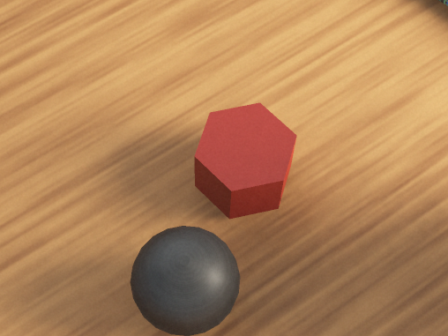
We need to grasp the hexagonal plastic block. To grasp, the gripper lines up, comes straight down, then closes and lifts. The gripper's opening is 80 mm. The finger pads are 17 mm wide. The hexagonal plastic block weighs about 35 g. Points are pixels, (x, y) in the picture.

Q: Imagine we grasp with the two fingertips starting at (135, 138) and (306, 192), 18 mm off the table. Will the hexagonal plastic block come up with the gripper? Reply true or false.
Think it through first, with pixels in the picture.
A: Way in: clear.
The fingers overlap it by 10 mm from their tips.
Width at the pads: 39 mm
Once gripped, the pads press on it head-on.
Weight: about 35 g
Center of mass: (244, 161), 8 mm horizontally from the middle of where it's gripped
The pads can hold that.
Answer: true
